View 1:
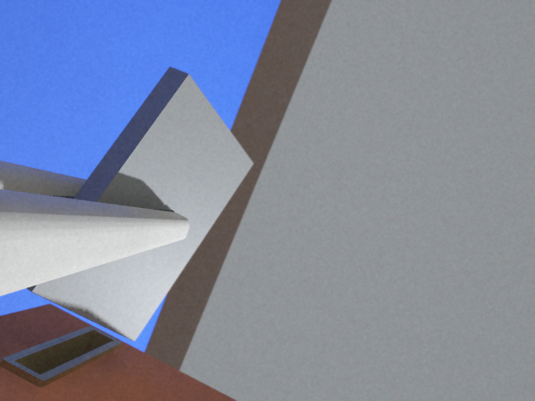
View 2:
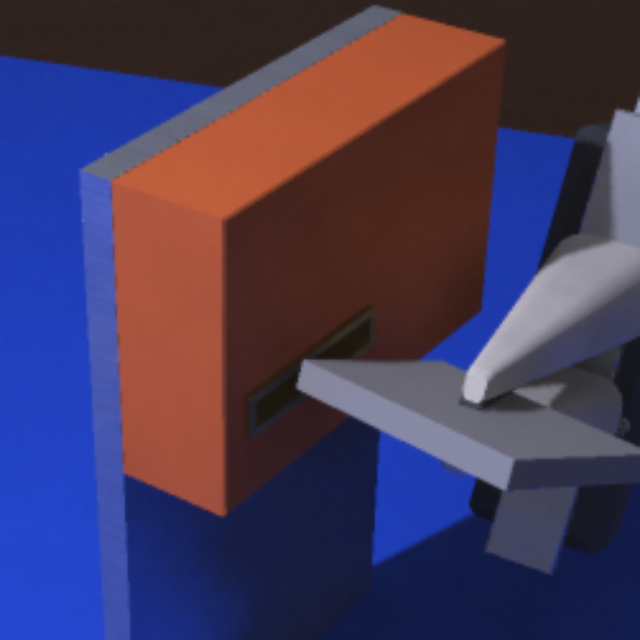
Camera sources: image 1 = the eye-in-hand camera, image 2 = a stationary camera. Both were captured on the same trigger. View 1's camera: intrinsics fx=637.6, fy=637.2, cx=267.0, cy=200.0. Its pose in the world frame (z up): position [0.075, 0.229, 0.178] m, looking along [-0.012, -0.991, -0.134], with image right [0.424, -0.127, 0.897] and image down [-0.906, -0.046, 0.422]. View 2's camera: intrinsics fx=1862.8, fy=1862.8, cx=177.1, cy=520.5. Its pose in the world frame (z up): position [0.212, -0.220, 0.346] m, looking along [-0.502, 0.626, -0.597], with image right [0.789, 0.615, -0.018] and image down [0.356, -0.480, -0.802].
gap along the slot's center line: 11 mm
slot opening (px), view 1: [70, 349]
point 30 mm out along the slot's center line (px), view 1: [120, 243]
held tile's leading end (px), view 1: [80, 313]
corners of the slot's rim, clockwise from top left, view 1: [14, 360], [93, 329], [113, 340], [40, 374]

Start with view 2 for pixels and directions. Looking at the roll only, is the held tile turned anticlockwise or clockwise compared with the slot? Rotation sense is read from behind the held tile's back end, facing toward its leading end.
clockwise

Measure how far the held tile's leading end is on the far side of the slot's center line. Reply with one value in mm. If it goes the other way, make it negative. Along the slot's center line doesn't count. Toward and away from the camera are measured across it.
+4

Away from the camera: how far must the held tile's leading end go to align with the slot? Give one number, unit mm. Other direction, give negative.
-4
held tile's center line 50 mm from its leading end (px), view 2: [542, 453]
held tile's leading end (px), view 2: [371, 374]

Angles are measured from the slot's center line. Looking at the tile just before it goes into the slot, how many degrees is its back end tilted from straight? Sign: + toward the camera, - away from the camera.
+15°

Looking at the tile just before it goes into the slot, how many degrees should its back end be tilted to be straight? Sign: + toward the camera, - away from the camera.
-15°

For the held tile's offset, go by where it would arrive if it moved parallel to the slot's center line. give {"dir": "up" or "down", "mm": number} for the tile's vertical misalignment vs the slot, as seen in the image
{"dir": "up", "mm": 4}

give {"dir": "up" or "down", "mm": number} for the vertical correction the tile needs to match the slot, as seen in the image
{"dir": "down", "mm": 4}
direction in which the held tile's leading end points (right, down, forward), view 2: [-0.61, -0.37, 0.70]
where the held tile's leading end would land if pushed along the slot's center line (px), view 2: [329, 358]
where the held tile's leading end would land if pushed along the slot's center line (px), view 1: [61, 354]
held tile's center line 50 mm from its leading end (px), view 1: [194, 151]
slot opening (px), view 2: [314, 371]

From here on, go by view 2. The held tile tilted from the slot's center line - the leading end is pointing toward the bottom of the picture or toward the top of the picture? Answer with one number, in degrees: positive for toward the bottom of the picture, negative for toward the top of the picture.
-3

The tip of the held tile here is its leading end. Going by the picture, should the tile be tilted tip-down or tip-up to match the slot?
tip-down
